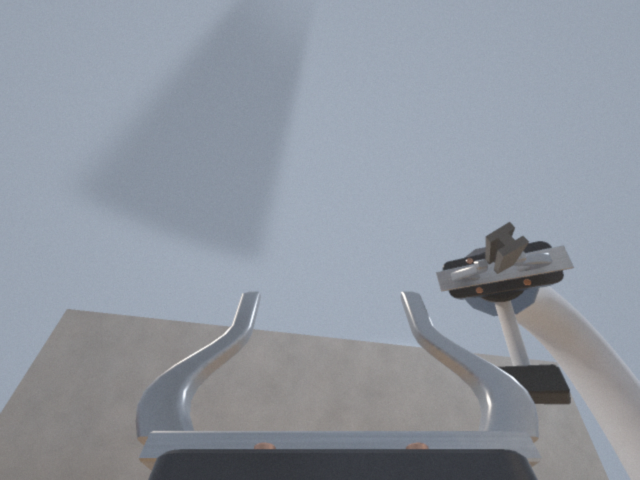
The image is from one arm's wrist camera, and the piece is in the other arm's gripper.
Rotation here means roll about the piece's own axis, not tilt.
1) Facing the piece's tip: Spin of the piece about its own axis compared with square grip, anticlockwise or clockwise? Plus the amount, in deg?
20° anticlockwise
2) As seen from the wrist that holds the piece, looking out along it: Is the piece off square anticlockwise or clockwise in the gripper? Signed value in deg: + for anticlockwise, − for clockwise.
-20
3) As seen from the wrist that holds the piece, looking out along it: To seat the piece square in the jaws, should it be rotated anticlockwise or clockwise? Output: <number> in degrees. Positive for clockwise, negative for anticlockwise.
-20
